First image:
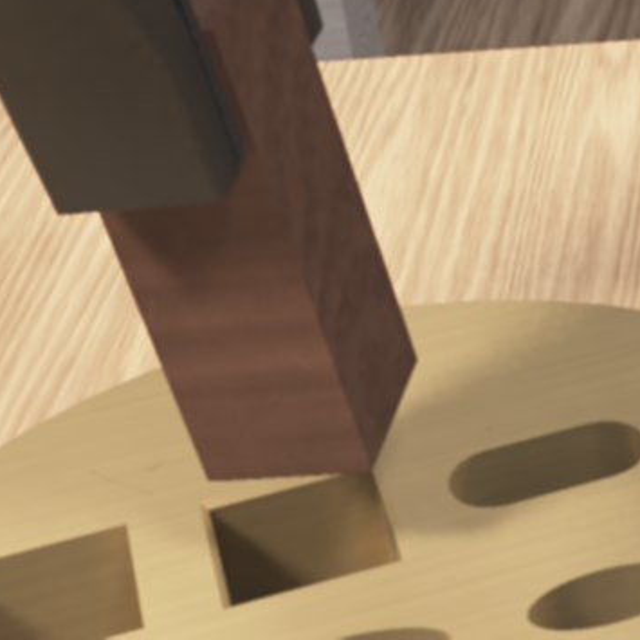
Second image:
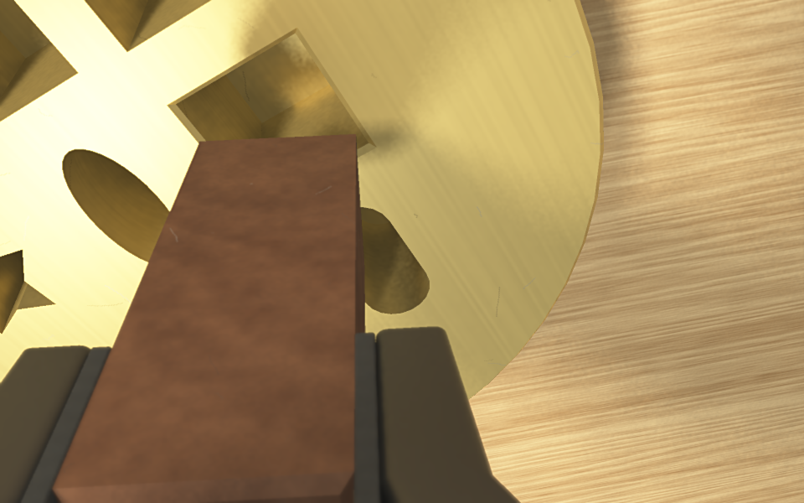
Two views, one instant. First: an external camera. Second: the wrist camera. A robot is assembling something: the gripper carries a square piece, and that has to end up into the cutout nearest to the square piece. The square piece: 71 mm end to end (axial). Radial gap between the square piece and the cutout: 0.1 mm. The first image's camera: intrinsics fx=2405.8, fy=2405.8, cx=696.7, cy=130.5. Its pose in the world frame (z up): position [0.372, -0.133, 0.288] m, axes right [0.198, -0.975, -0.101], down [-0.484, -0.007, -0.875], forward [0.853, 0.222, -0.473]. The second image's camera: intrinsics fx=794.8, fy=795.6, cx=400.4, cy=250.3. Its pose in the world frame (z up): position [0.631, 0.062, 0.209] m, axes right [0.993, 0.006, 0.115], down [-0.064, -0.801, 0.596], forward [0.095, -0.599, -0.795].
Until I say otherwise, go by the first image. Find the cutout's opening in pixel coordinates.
(302, 529)
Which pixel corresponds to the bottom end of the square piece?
(317, 425)
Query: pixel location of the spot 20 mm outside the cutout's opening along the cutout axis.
(276, 413)
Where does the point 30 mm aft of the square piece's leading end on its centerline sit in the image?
(252, 249)
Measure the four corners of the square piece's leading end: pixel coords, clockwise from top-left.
(269, 382), (410, 372), (368, 472), (221, 481)
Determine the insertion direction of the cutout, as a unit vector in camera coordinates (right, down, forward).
[0.10, 0.88, 0.47]
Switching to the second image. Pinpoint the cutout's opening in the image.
(275, 126)
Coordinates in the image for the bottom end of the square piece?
(286, 203)
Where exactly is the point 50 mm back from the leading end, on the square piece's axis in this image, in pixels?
(251, 420)
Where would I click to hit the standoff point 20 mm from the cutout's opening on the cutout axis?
(273, 188)
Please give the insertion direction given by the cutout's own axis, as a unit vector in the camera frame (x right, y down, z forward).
[-0.11, -0.60, 0.79]
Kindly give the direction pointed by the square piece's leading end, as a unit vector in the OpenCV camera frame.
[-0.05, -0.52, 0.85]
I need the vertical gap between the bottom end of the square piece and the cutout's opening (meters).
0.0169 m
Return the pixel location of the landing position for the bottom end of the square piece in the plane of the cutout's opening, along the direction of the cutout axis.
(286, 151)
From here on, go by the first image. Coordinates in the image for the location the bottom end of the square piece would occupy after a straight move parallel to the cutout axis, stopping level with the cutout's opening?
(338, 523)
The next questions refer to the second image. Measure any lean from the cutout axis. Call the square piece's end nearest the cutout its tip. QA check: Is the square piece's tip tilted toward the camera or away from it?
The tip is tilted 5° away from the camera.
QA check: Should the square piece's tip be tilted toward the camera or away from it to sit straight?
The tip should be tilted 5° toward the camera.
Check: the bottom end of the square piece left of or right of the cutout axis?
Right
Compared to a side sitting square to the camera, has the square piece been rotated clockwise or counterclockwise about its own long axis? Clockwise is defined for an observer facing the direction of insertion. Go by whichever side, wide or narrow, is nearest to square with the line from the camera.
Counterclockwise
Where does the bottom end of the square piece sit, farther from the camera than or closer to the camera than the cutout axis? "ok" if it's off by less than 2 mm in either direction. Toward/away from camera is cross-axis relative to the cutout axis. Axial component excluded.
Farther
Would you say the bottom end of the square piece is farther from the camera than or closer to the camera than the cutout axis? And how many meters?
Farther, 0.0047 m
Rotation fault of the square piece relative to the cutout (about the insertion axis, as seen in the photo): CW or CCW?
CW
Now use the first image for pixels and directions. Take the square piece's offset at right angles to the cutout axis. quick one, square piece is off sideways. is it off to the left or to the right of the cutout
to the right
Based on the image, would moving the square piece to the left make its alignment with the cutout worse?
No
